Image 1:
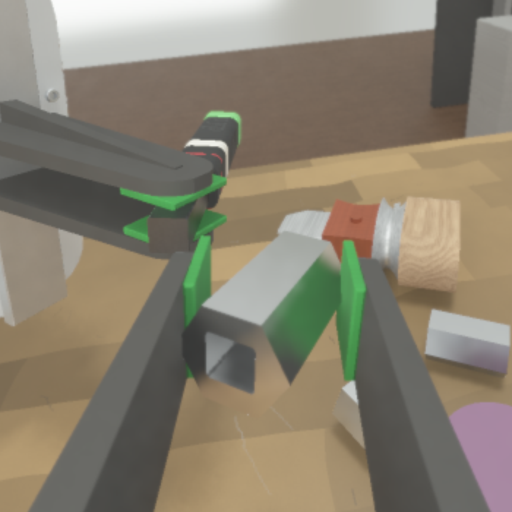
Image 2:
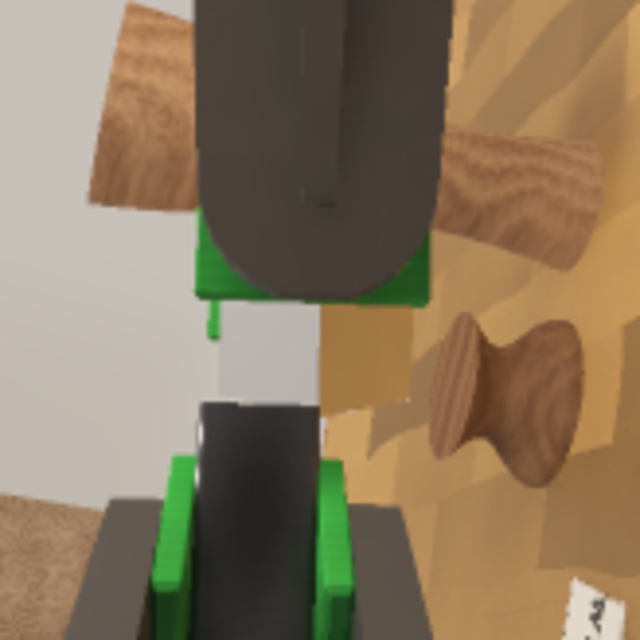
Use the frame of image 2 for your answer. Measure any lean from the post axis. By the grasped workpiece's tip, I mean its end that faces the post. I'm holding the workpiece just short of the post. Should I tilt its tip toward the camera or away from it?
Toward the camera.
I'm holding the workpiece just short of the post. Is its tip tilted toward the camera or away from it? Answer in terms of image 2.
Away from the camera.
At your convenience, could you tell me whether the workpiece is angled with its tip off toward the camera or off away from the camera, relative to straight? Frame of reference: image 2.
Away
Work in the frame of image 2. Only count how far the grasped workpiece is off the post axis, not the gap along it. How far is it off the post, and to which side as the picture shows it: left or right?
4.8 mm to the right
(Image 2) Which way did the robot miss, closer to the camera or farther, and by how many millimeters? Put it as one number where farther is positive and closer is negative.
+33.2 mm
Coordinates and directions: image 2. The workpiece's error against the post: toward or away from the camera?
Away
